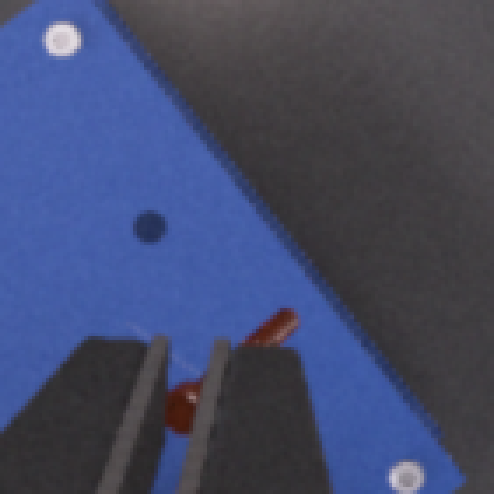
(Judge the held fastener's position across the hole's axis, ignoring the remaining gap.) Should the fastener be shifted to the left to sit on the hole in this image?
Yes

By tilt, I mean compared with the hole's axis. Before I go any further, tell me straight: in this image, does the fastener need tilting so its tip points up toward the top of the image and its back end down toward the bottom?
No

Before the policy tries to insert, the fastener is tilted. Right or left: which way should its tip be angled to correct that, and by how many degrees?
Left, 26.9 degrees

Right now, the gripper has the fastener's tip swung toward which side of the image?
Right

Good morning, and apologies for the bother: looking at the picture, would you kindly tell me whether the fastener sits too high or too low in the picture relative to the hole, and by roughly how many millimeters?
Too low, by 7.6 mm
